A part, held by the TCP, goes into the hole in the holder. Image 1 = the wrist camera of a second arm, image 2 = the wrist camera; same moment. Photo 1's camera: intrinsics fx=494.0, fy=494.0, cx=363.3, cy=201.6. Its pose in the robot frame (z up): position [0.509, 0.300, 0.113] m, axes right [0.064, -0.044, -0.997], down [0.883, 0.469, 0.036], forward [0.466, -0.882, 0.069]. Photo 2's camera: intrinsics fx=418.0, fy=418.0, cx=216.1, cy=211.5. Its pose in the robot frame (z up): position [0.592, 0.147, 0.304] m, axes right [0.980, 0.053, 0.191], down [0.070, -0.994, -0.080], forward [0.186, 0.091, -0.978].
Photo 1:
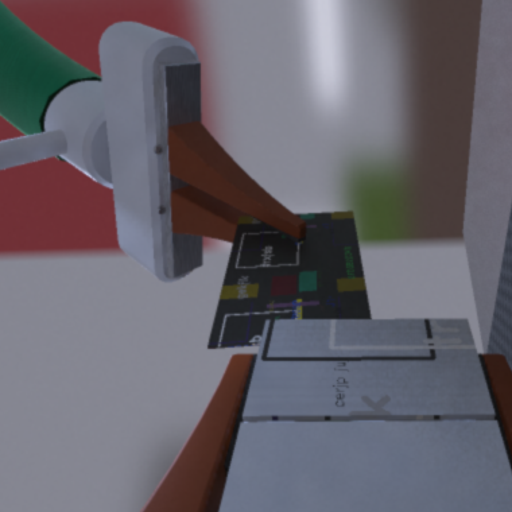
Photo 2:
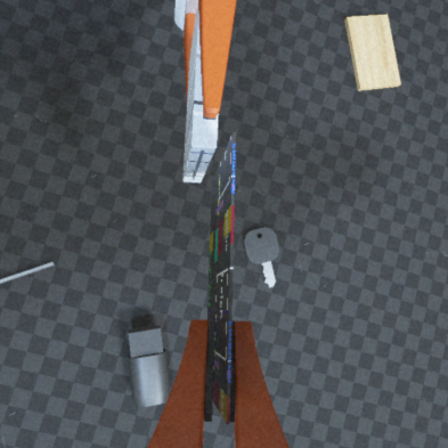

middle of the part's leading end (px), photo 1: (292, 342)
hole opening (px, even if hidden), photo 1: (366, 329)
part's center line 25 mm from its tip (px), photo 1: (293, 294)
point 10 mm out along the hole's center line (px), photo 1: (366, 308)
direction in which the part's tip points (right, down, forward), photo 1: [0.10, 0.46, -0.88]
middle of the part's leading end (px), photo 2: (221, 160)
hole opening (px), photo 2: (196, 167)
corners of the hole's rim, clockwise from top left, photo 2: (200, 150), (204, 150), (193, 180), (190, 180)
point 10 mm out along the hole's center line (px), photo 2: (195, 190)
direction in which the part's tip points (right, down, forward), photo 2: [0.03, -0.97, 0.23]
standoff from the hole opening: 3 mm
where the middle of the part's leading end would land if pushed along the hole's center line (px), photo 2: (222, 153)
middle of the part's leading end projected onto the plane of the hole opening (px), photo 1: (291, 348)
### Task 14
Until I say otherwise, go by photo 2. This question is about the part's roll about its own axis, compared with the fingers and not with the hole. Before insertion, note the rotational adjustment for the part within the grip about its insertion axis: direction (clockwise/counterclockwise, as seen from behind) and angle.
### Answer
Counterclockwise, 8°
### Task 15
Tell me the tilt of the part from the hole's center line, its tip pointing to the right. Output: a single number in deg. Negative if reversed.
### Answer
-1
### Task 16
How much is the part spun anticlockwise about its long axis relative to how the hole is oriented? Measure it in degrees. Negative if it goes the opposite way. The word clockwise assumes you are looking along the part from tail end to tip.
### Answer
0
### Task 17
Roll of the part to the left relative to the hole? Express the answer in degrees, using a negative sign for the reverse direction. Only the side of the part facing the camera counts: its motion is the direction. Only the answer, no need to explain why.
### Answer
0
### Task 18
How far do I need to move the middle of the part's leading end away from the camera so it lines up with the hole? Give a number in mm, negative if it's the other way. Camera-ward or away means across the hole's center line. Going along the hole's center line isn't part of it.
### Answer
23
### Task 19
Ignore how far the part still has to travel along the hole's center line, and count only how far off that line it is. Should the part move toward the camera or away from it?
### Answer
away
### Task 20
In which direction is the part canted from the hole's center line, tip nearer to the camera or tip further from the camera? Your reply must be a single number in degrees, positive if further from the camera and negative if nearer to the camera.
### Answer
5
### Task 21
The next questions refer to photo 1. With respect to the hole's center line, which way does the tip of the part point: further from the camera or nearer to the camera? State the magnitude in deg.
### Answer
nearer, 1°
